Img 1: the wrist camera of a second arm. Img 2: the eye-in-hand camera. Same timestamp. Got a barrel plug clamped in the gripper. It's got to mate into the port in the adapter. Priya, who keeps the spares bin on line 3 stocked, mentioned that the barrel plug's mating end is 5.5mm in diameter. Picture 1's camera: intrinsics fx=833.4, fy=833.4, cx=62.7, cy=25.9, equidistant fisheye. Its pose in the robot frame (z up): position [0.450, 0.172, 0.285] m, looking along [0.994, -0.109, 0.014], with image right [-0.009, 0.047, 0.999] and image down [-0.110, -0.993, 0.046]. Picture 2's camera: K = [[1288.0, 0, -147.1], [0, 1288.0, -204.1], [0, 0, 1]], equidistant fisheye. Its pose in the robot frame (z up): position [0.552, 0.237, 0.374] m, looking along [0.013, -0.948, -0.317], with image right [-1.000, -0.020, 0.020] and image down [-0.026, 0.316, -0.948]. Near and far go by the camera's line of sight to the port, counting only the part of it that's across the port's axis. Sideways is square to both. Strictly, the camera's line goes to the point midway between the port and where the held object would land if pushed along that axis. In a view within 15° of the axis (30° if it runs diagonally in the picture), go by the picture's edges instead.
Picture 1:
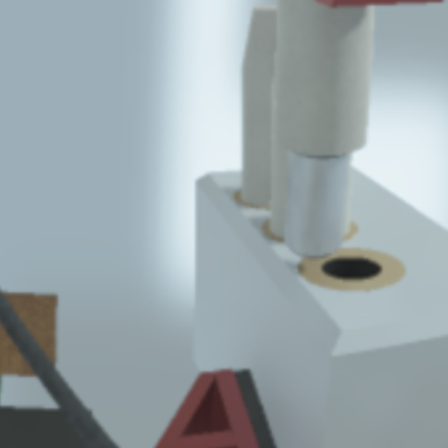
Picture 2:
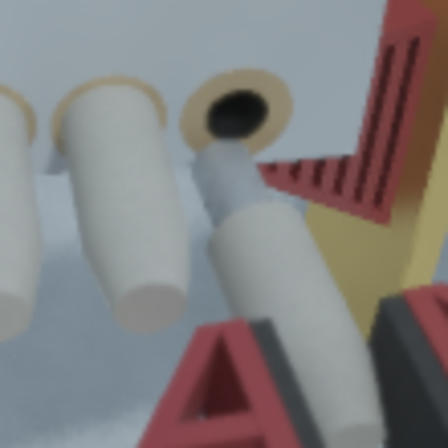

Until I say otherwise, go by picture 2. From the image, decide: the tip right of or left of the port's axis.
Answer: Left

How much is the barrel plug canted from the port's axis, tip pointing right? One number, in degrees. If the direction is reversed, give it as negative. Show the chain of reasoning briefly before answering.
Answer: Tip at [217, 158]
30 mm back along its center line: [332, 412]
If it were straight, that would be at [299, 419]
The difference has a component of 34.1 px right
At about 14.08 px/mm, that's 34.1 / 14.08 = 2.4 mm
Its rear end leans asin(2.4 / 30) = 5° that way, so its tip points left
Answer: -5

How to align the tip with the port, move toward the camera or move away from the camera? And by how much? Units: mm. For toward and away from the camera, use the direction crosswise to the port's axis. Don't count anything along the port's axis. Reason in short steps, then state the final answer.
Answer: Picture 2: tip at [217, 158], port at [236, 115]
Picture 1: tip at [312, 250], port at [351, 268]
Let g be the gap along the axis, d the offset away from picture 2's camera, and s the offset to the right in picture 2
s ≈ -2.8 mm
In picture 2 it looks 3.0 mm out along the axis: 0.65 g + 0.76 d + 0.01 s = 3.0
In picture 1 it looks 1.6 mm out along the axis: 0.92 g - 0.28 d - 0.27 s = 1.6
Solving: g = 1.7 mm, d = 2.5 mm
Answer: Toward, 2.5 mm
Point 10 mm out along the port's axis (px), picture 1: [356, 166]
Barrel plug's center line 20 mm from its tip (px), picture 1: [324, 41]
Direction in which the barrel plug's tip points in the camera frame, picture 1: [0.03, 0.98, 0.19]
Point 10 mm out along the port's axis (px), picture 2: [263, 188]
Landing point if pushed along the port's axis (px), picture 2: [213, 146]
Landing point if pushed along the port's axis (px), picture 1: [311, 266]
